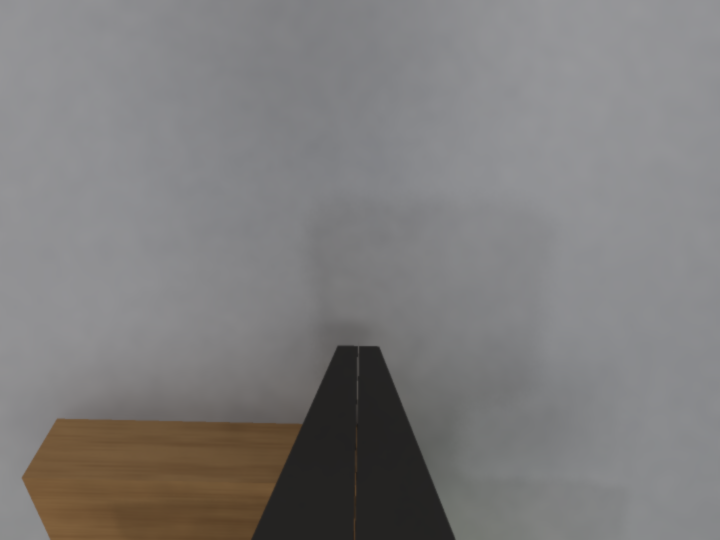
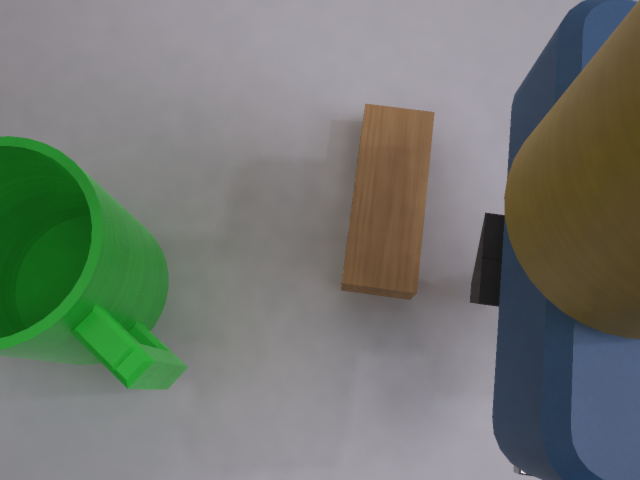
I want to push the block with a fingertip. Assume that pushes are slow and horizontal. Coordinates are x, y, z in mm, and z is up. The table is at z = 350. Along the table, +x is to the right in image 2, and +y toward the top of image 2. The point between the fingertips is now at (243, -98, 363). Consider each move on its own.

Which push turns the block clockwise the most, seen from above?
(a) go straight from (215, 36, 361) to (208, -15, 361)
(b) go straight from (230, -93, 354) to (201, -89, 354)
(b)
